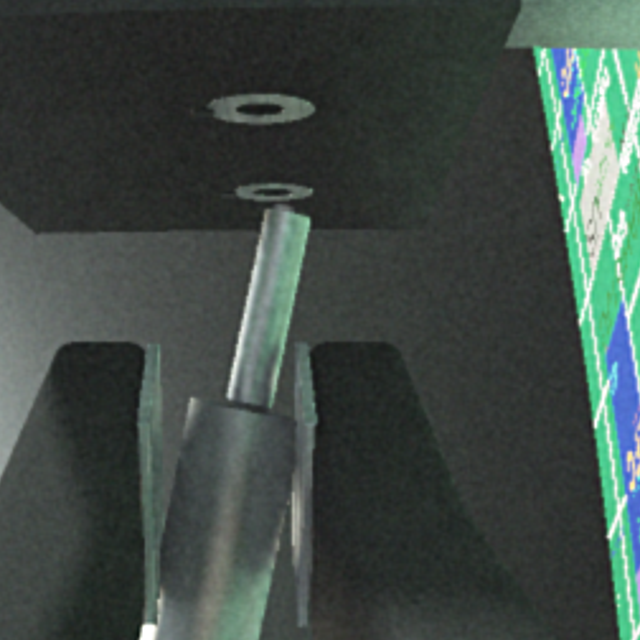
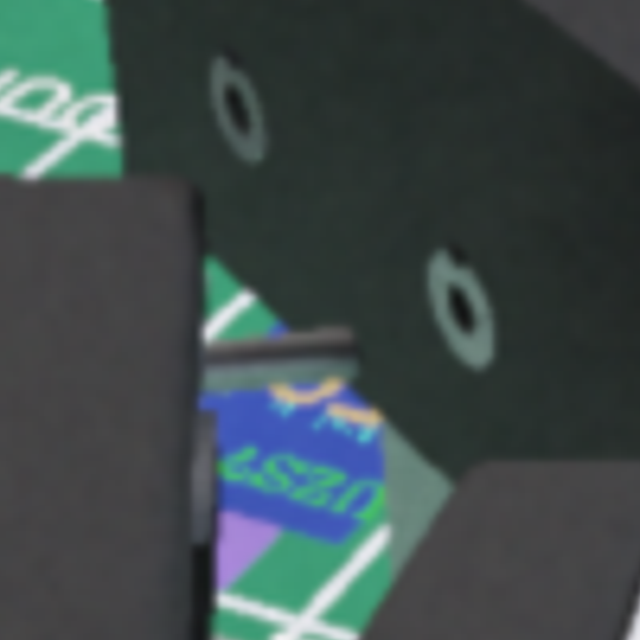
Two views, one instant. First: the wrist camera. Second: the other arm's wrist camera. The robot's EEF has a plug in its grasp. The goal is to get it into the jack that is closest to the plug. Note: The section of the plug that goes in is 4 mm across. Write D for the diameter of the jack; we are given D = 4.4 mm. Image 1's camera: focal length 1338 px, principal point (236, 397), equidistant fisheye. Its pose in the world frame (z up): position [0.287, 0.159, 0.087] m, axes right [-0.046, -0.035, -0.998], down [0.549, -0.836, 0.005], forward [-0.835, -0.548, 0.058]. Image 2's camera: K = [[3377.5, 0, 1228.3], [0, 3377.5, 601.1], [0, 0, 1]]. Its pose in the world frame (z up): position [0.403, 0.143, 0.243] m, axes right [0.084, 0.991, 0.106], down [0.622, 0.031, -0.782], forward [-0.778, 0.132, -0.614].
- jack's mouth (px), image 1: (260, 109)
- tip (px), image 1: (289, 208)
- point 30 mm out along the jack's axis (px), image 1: (261, 455)
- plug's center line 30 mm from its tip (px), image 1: (220, 542)
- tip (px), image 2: (352, 353)
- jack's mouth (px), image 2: (461, 309)
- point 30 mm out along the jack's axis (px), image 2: (103, 429)
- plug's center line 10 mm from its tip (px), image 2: (231, 365)
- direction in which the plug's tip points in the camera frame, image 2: [0.75, -0.13, 0.64]
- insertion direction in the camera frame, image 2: [0.75, -0.34, 0.57]
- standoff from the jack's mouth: 8.4 mm
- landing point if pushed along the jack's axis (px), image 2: (447, 321)
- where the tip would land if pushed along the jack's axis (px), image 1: (288, 115)
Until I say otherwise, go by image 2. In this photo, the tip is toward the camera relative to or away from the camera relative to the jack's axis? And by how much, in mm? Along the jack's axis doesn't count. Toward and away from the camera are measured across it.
away, 3.3 mm
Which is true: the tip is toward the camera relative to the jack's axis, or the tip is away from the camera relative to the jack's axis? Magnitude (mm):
away, 3.3 mm
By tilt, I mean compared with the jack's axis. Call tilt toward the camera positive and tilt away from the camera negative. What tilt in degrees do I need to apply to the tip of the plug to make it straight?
+4.2°
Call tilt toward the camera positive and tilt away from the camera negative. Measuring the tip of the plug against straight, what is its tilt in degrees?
-4.2°
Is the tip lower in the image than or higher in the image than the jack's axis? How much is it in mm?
lower, 0.6 mm
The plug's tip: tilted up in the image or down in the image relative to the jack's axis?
down
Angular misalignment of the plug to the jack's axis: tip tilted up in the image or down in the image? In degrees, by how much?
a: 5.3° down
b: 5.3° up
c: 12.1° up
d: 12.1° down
d
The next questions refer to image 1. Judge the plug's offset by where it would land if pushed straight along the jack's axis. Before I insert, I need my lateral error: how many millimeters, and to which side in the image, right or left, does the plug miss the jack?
2.5 mm, right
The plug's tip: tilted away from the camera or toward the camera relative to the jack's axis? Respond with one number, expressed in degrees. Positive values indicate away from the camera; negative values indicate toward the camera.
-4.6
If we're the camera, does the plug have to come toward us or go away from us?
toward us
